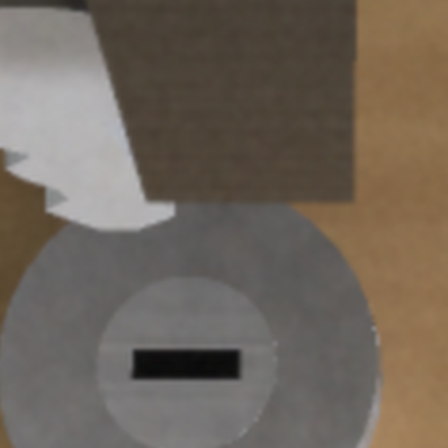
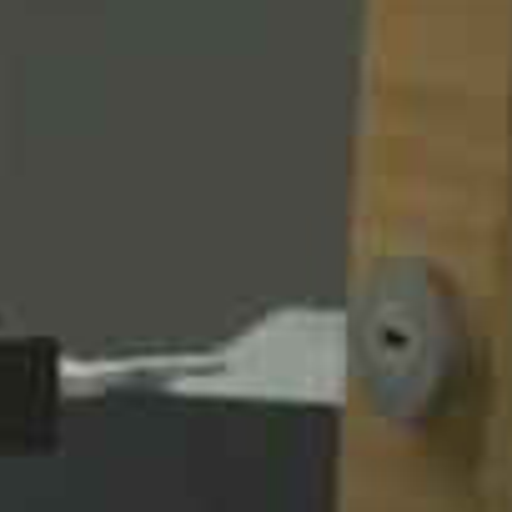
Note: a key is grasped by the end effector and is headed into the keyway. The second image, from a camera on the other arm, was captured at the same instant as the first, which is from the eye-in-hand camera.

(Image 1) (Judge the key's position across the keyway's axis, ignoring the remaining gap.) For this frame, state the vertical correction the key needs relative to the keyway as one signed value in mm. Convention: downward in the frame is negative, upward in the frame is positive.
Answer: -3.4 mm
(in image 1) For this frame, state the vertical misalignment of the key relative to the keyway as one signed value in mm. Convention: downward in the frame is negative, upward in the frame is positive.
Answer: +3.4 mm
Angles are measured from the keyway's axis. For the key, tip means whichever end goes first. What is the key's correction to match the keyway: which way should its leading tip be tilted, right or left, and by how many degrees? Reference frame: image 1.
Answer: Left, 3 degrees
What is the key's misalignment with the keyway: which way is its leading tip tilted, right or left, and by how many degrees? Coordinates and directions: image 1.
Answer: Right, 3 degrees
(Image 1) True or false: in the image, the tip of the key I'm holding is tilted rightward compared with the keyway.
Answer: True
